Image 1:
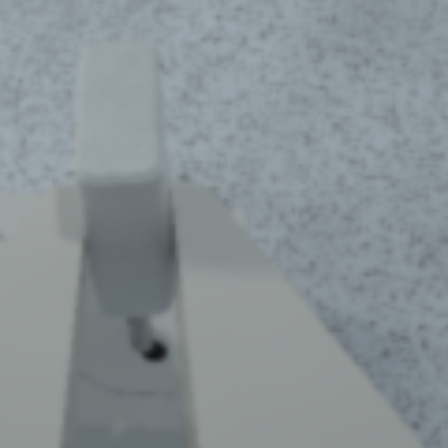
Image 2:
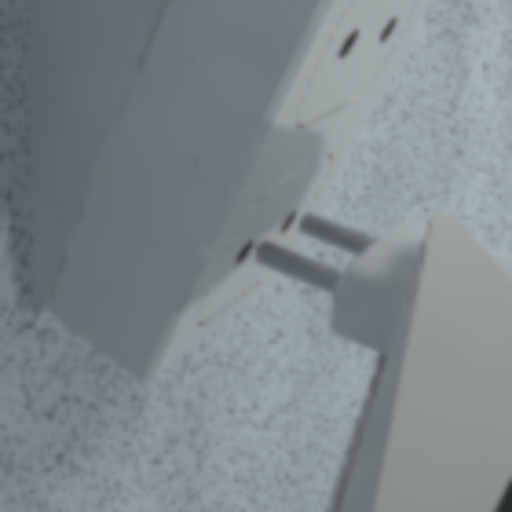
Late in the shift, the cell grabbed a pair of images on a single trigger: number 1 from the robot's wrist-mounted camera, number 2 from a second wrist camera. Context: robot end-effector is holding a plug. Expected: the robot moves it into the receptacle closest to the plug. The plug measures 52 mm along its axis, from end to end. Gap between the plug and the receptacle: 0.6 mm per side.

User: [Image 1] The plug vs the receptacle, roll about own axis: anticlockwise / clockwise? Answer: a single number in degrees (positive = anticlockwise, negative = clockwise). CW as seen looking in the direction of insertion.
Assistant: -1
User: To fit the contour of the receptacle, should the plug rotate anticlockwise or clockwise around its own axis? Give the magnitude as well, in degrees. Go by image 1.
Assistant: anticlockwise, 1°
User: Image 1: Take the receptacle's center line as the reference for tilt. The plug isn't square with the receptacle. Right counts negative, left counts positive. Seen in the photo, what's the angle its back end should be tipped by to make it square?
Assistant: -13°
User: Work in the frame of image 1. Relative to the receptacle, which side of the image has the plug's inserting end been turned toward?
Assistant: Right
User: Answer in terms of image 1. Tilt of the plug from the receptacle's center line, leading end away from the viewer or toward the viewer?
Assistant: away
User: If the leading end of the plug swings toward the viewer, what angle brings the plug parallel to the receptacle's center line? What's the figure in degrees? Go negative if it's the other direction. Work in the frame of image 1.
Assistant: 3
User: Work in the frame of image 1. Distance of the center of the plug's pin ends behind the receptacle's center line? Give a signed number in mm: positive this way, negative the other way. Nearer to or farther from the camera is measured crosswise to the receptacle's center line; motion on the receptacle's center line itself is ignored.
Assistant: -1.1
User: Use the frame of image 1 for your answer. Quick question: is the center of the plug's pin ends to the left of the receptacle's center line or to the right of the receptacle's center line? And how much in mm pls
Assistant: left, 2.2 mm
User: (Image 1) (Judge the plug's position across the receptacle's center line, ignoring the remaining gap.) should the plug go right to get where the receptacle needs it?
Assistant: yes
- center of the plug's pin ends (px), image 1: [141, 305]
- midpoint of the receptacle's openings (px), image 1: [151, 312]
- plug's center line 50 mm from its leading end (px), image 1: [119, 109]
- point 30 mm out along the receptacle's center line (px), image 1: [179, 206]
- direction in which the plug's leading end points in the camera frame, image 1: [0.08, 0.78, 0.62]
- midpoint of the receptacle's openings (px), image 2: [267, 237]
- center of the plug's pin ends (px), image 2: [282, 235]
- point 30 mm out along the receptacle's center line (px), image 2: [400, 326]
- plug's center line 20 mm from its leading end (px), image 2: [380, 274]
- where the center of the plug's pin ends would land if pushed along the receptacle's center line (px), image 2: [271, 228]
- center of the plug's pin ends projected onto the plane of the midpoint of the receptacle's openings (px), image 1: [139, 313]
